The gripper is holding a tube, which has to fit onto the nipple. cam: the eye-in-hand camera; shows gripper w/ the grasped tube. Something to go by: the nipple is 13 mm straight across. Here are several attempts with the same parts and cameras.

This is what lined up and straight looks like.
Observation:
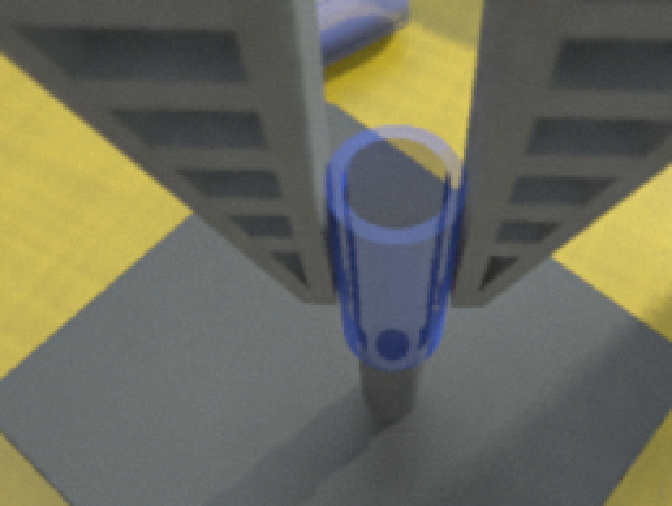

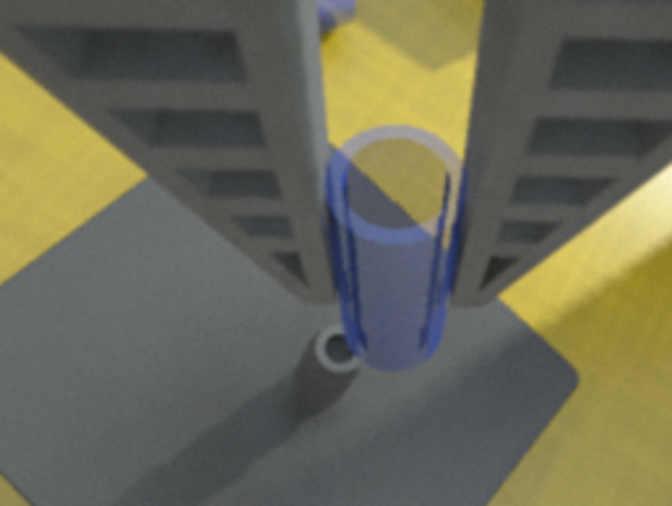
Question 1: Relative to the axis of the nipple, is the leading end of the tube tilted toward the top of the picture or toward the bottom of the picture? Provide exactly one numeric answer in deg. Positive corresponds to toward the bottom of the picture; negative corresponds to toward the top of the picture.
+4
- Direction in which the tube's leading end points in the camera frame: [-0.01, 0.44, 0.90]

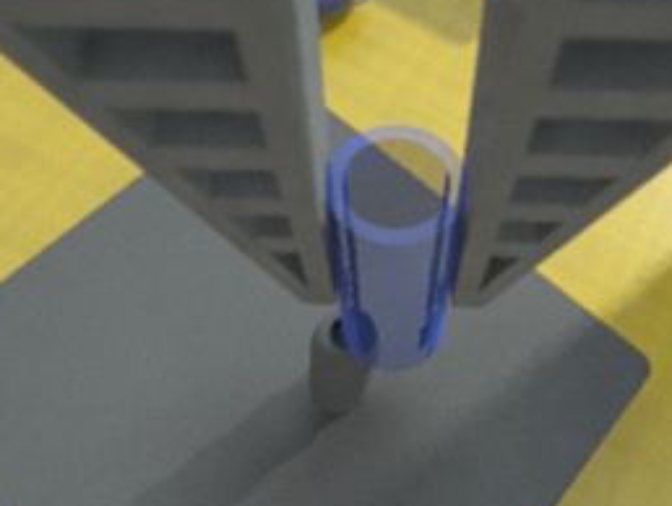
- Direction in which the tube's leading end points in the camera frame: [-0.01, 0.44, 0.90]

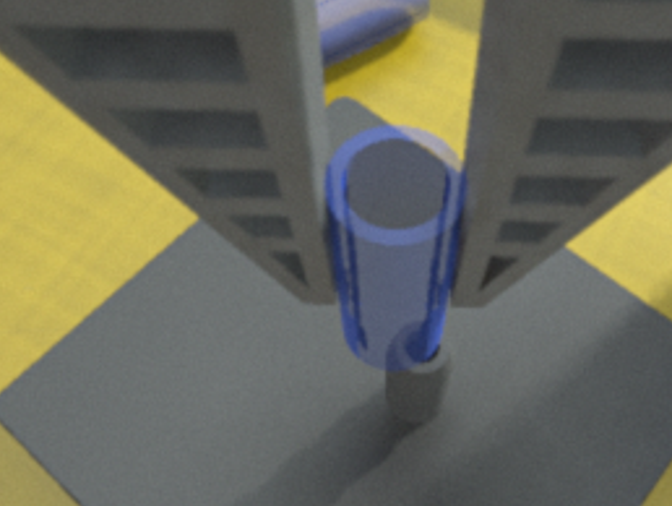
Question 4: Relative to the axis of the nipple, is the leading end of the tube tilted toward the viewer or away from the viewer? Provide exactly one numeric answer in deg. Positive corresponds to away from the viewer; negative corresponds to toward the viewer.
0
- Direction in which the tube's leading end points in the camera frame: [-0.01, 0.44, 0.90]

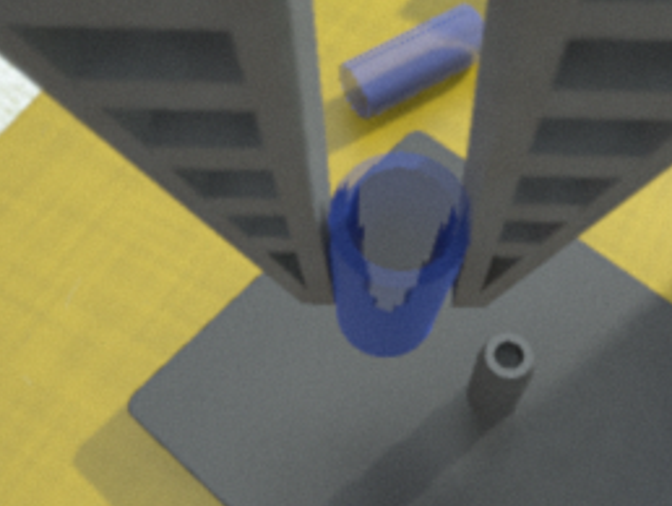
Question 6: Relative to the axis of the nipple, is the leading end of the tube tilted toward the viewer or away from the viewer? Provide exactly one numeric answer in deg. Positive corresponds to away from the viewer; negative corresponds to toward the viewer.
+9
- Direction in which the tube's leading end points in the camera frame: [-0.06, 0.27, 0.96]

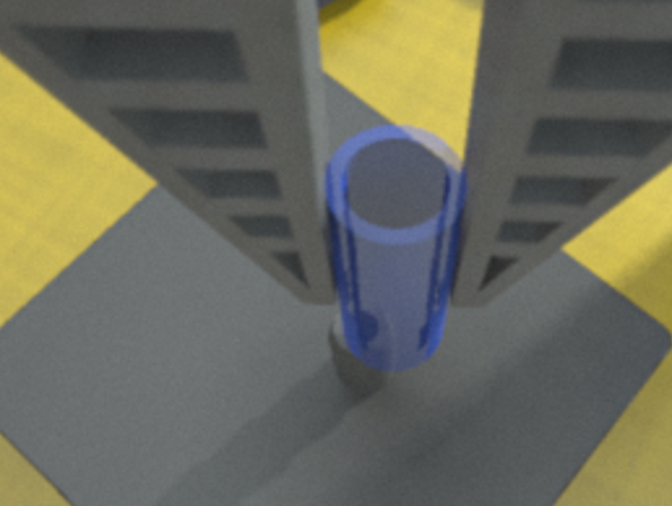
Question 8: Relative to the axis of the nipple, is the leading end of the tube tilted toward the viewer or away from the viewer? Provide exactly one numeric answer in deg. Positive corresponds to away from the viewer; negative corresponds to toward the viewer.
-6
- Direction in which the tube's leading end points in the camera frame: [-0.01, 0.44, 0.90]

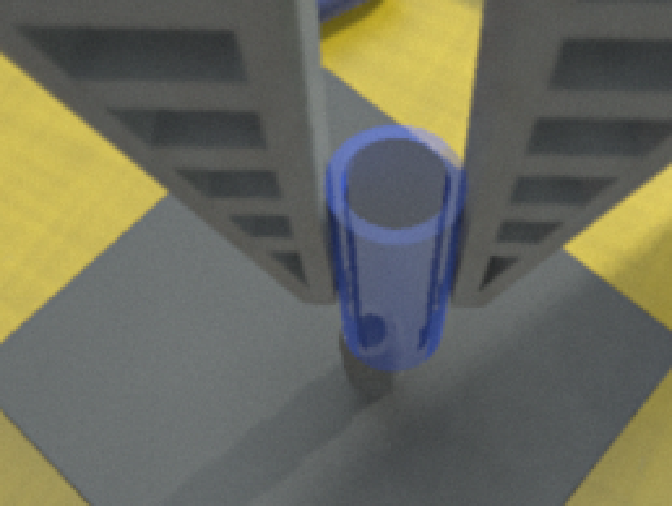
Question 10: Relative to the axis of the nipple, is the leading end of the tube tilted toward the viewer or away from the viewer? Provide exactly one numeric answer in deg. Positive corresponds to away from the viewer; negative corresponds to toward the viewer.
-5
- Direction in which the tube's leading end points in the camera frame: [-0.01, 0.44, 0.90]

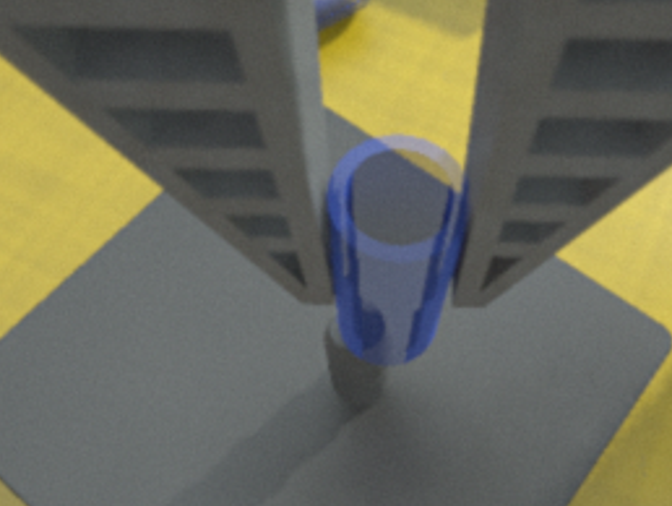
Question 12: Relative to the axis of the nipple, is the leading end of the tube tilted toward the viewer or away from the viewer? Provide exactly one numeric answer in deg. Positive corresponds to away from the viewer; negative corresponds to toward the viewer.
+4
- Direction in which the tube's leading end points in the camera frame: [-0.04, 0.37, 0.93]
